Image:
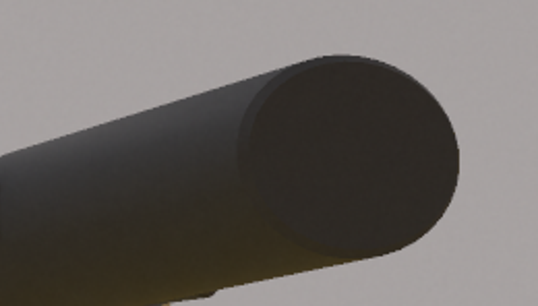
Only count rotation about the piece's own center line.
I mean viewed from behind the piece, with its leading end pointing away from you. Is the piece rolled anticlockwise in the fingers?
No
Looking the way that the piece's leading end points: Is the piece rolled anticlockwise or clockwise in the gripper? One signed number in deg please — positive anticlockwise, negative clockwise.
-17
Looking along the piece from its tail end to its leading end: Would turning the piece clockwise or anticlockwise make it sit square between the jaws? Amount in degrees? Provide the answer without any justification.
Anticlockwise, 17 degrees
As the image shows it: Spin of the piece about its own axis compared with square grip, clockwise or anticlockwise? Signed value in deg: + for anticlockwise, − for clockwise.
17
